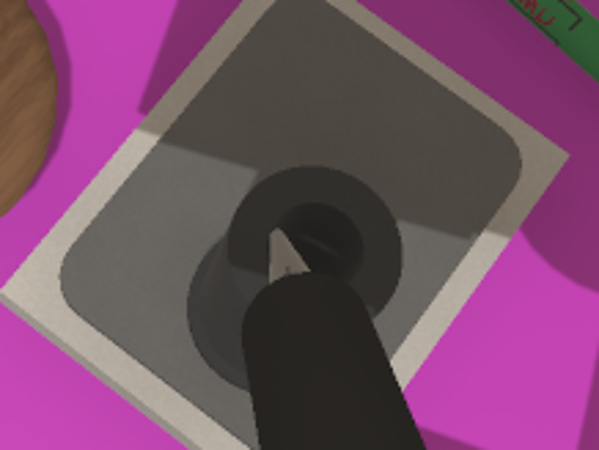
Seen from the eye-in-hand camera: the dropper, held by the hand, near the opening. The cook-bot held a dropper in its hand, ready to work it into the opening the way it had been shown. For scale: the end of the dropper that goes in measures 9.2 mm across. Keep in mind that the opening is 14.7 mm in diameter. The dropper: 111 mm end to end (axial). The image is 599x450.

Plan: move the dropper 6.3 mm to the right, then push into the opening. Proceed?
Not yet. Tilt the dropper's back end 3° to the right and 34° toward the top of the picture, pivoting on its tip. Then make that move, and push it straight in.
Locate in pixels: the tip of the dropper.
(277, 235)
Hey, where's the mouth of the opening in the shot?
(315, 249)
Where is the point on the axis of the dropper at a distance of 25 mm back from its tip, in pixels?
(294, 294)
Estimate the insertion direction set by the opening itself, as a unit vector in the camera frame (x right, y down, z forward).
[-0.08, 0.30, 0.95]
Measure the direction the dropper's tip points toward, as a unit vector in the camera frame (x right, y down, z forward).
[-0.01, -0.28, 0.96]
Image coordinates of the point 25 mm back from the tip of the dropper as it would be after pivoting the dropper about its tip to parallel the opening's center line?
(308, 182)
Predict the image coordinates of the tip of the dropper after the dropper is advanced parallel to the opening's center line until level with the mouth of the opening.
(273, 241)
